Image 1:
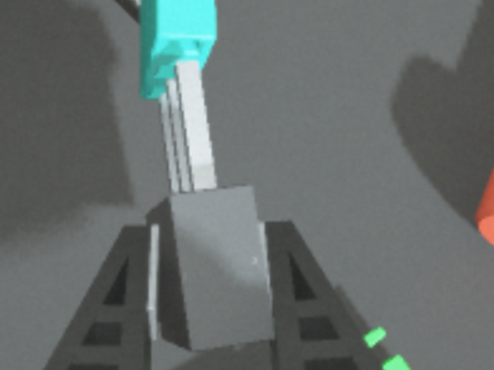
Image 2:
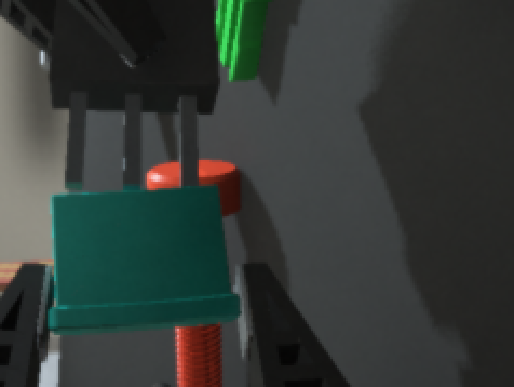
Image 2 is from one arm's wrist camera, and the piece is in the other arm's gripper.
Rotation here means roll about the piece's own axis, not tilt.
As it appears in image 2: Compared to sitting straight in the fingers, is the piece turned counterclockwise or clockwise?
counterclockwise
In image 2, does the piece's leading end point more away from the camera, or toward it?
toward
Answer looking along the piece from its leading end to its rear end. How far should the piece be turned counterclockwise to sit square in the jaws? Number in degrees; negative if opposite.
-10
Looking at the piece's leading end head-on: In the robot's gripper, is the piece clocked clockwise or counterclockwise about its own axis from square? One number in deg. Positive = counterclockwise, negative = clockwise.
10
